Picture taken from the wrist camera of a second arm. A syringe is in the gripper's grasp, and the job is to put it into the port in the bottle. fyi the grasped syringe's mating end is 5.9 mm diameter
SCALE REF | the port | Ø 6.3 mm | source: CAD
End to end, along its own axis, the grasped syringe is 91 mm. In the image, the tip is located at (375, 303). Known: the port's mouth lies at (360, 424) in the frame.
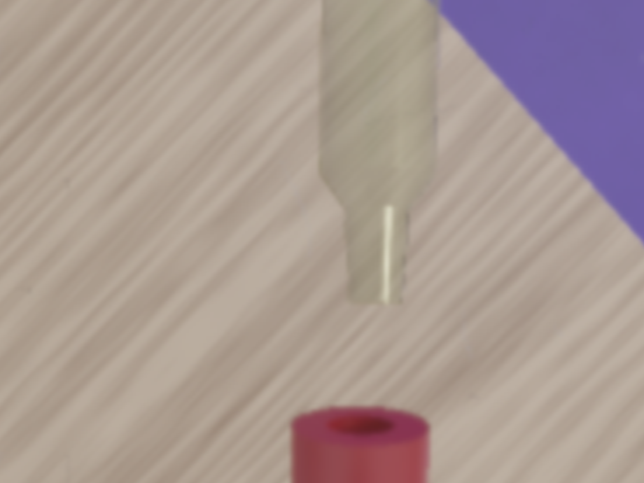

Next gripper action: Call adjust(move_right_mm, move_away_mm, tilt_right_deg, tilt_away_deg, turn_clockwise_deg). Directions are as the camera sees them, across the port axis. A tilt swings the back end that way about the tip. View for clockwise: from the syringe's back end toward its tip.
adjust(-1.1, 0.5, 0, -15, 0)

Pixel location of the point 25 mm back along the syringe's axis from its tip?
(380, 17)

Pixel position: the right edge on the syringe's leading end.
(402, 303)

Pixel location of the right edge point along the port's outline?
(395, 425)

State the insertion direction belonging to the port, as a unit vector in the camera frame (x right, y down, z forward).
[-0.01, 0.95, 0.31]

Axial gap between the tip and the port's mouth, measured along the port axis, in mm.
11.5 mm

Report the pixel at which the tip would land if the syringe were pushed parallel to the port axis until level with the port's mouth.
(372, 426)
